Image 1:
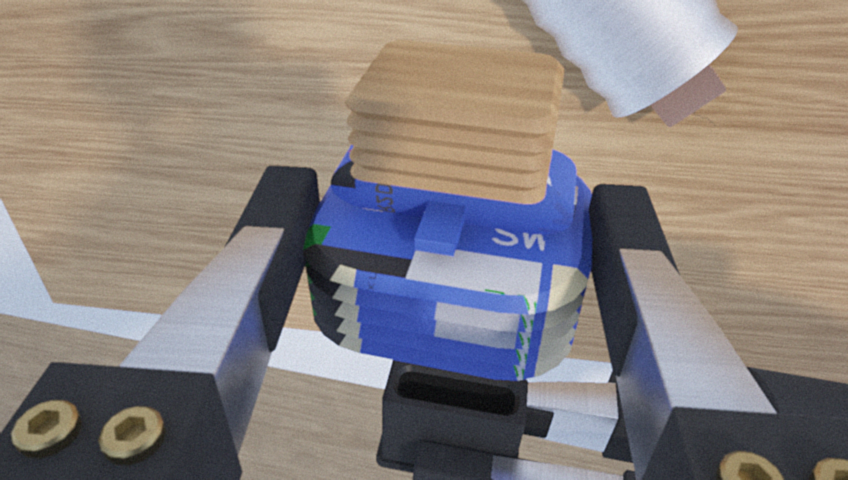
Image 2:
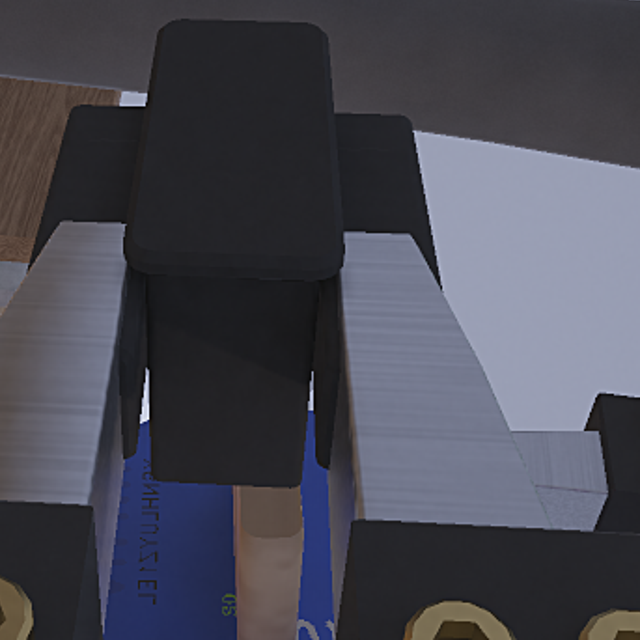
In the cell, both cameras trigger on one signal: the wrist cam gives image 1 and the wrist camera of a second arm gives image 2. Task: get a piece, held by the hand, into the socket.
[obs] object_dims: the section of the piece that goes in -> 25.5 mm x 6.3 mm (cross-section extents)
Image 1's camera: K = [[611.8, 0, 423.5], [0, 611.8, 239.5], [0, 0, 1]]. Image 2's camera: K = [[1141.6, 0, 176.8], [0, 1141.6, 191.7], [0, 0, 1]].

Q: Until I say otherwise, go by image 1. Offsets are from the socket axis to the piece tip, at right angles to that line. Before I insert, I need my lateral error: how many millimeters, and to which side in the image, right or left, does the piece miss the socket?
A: 3.0 mm, left

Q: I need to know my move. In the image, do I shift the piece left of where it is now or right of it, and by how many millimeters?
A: Right of it, 3.0 mm

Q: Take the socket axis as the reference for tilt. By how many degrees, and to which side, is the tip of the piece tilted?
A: 2.1° to the right

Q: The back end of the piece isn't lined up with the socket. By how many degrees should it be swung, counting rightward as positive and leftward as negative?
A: +2.1°

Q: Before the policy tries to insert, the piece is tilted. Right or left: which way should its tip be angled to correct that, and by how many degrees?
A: Left, 2.1 degrees

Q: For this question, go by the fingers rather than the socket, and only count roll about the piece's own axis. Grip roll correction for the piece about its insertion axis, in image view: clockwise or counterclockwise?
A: counterclockwise

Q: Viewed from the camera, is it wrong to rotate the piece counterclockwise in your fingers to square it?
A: No

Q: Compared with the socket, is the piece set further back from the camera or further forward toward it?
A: Further forward

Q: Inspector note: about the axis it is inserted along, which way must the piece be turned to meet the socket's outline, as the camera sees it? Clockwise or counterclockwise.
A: counterclockwise
